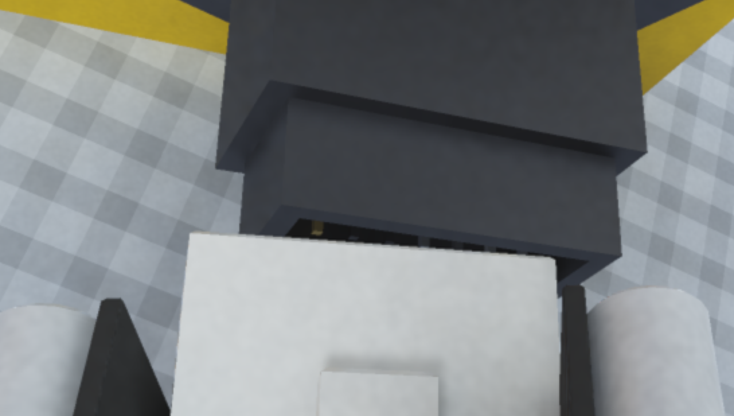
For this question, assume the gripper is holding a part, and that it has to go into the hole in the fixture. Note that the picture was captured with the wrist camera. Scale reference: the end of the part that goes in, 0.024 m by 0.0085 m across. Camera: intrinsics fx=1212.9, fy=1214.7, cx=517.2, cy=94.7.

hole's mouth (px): [430, 259]
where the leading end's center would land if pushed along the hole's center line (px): [370, 193]
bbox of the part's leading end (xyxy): [184, 228, 555, 296]
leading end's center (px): [368, 265]
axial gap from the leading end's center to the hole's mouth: 5.3 mm
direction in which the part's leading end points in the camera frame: [-0.03, -0.88, 0.47]
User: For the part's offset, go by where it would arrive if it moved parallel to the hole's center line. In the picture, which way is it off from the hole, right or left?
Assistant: left
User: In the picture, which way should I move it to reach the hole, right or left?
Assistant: right
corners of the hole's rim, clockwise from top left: [299, 218], [590, 261], [541, 294], [266, 258]
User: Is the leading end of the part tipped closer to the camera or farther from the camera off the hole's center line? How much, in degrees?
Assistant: 0°
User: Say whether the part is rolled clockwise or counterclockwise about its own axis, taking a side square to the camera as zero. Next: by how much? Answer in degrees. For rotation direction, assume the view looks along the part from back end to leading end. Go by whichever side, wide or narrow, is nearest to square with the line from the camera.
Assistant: clockwise, 9°
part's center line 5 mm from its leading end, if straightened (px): [366, 336]
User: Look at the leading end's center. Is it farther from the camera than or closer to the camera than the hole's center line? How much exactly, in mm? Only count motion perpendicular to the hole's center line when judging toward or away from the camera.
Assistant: closer, 12.9 mm
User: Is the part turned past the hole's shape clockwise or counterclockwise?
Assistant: counterclockwise
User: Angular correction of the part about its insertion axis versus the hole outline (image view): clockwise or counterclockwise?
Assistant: clockwise
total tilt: 0°
